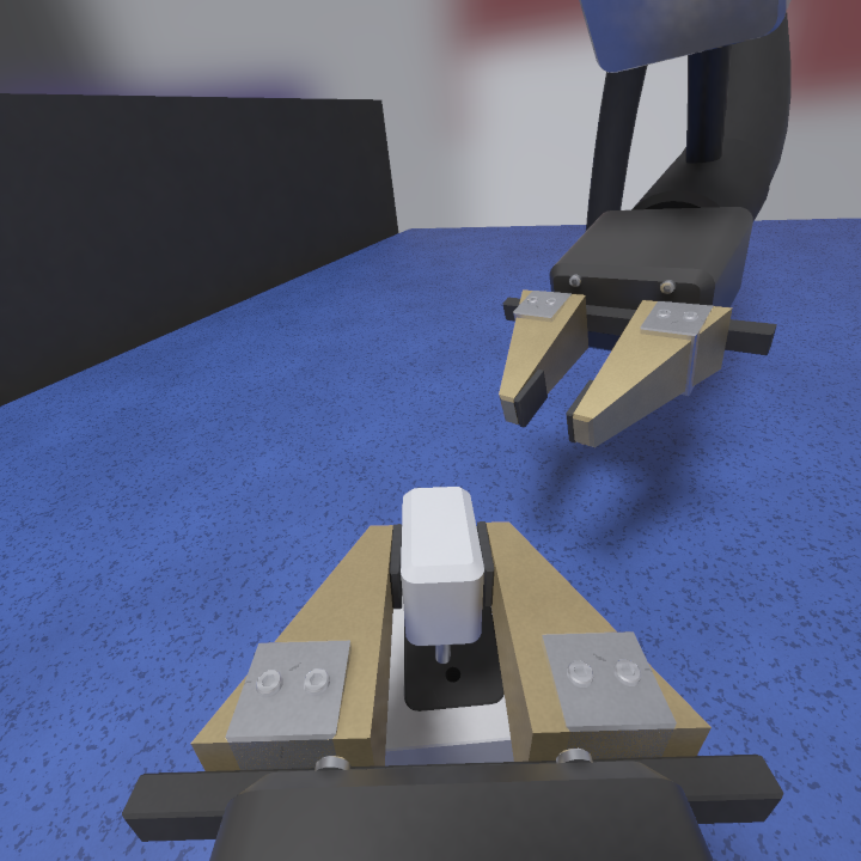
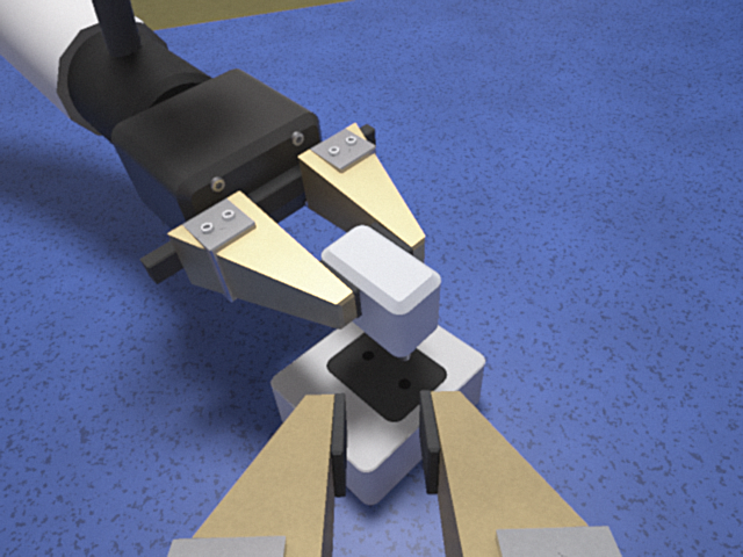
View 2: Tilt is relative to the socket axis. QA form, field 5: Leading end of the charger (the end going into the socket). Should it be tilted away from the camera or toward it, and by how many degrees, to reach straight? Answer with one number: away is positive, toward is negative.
-6.2°
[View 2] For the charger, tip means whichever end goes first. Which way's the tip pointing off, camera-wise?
Away from the camera.
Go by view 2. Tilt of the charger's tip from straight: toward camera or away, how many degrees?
Away, 6.2°
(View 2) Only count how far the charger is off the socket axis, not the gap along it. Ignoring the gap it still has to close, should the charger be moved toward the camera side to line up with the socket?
Yes
